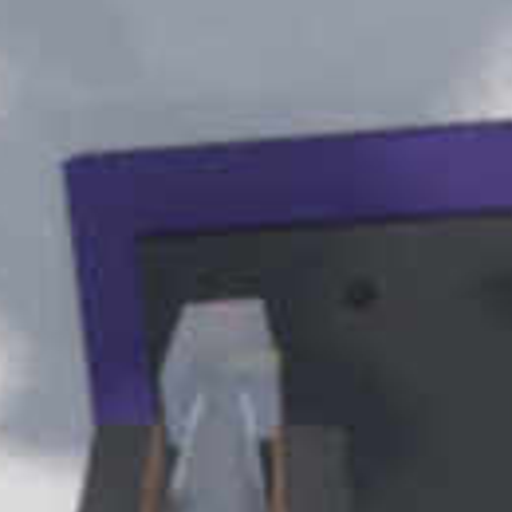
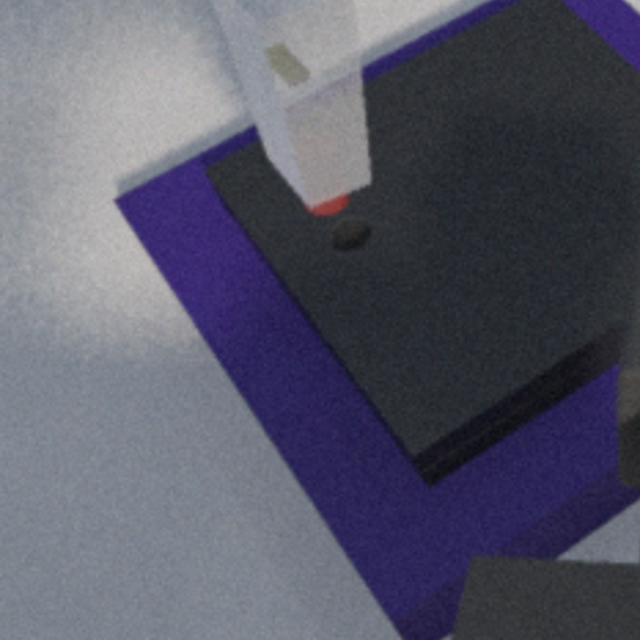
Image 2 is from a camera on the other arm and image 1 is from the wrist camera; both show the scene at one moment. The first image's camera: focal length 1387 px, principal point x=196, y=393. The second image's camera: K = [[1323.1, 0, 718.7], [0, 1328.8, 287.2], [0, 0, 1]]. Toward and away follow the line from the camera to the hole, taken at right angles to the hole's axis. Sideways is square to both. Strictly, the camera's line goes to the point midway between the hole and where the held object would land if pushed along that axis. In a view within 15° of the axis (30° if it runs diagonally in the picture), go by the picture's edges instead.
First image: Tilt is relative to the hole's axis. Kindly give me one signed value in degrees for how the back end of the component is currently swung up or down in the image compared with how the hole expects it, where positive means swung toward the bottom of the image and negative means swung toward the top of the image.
+9°
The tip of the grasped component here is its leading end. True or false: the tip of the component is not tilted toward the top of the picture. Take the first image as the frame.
False
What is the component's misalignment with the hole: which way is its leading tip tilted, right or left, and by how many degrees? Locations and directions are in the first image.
Left, 5 degrees
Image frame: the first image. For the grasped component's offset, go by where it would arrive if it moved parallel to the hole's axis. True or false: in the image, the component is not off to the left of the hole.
False
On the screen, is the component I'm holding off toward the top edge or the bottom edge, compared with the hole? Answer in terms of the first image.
top
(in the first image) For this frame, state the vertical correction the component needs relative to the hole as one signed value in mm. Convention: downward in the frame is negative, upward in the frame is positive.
-3.0 mm
